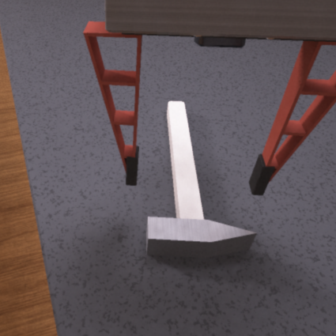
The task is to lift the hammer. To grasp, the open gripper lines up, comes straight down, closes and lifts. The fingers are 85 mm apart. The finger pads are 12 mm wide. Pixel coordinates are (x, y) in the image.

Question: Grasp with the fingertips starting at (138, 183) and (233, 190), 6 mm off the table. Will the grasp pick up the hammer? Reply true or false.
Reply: true
